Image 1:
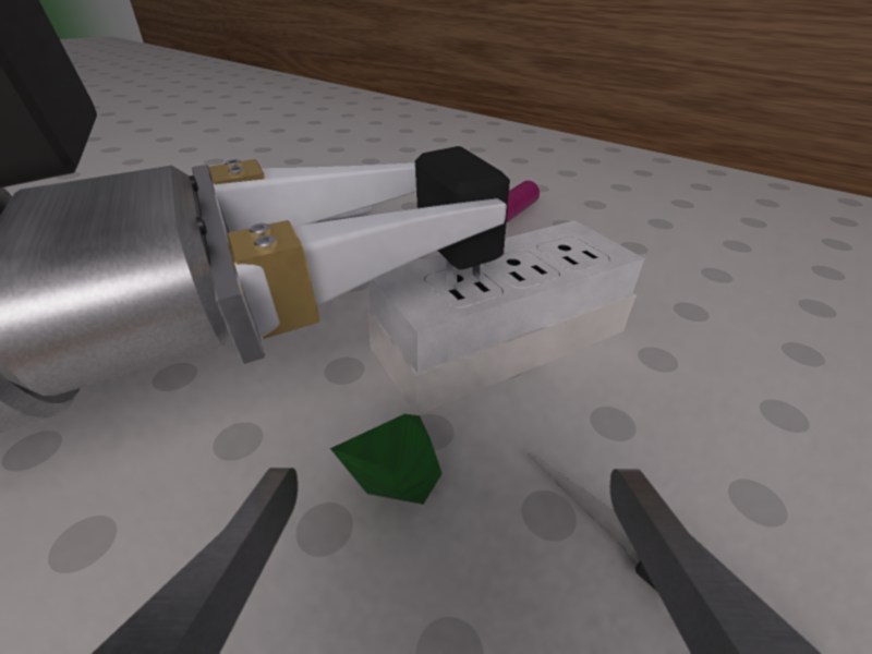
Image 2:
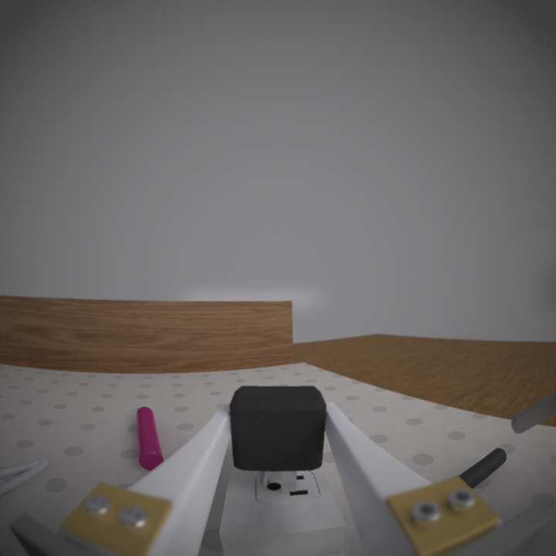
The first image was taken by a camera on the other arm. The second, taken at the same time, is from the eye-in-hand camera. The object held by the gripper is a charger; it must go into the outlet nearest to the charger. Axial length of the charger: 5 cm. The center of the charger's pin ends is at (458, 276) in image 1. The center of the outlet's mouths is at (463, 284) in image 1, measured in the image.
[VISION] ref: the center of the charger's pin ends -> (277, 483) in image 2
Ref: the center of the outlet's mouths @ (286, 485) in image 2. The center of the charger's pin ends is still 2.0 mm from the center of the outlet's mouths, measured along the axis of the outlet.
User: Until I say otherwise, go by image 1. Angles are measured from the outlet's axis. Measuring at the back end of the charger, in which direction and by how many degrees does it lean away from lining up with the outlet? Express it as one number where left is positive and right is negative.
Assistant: +2°

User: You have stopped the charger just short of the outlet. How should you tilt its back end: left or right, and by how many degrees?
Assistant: Right, 2°

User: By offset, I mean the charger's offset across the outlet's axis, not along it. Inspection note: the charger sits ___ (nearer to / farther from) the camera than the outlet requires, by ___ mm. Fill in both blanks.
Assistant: Farther from, 3.7 mm

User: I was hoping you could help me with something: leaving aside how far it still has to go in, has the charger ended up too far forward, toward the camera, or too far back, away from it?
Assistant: back

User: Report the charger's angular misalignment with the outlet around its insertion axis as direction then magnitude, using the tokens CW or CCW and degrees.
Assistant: CW 3

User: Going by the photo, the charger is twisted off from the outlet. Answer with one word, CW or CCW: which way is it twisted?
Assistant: CW

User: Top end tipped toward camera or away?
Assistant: toward
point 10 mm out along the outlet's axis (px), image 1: (464, 264)
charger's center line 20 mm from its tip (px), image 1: (459, 235)
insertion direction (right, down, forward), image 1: [-0.02, 0.79, 0.61]
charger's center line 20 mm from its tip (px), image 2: (277, 451)
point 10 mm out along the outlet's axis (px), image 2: (286, 470)
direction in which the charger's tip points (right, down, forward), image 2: [0.00, 1.00, -0.04]
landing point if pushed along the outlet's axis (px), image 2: (277, 485)
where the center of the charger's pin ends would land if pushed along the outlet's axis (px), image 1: (458, 280)
